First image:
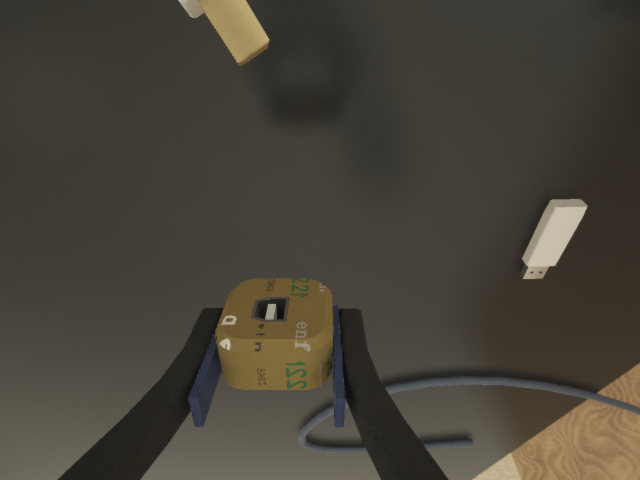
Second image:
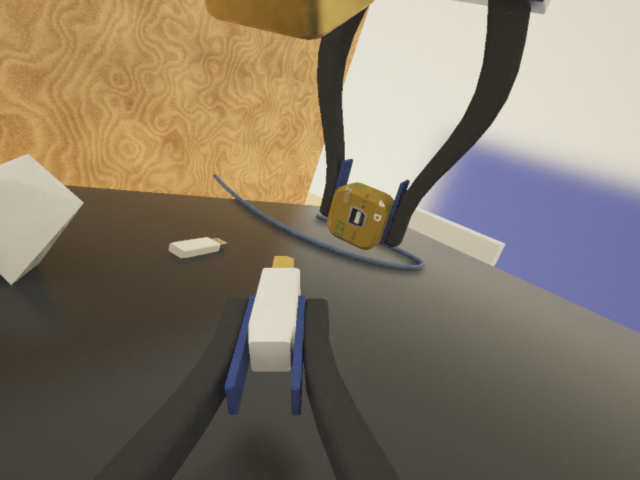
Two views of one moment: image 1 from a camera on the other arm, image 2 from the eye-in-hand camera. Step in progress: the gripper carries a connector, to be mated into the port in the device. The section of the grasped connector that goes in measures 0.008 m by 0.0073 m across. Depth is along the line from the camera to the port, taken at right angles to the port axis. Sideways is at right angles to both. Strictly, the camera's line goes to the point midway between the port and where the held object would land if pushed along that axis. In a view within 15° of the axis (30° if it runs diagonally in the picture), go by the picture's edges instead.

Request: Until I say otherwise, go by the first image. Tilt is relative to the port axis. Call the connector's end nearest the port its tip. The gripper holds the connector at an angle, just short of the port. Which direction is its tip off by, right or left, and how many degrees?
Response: Right, 31 degrees
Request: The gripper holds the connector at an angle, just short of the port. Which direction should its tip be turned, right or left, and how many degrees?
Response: Left, 31 degrees
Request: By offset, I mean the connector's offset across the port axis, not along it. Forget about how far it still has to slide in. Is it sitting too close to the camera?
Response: No
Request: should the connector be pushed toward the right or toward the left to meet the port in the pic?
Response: toward the left
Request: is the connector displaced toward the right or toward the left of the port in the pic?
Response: toward the right
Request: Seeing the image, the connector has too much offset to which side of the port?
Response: The right
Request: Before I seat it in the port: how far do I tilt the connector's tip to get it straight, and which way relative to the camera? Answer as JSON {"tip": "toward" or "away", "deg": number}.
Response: {"tip": "away", "deg": 8}
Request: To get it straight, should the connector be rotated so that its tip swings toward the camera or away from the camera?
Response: Away from the camera
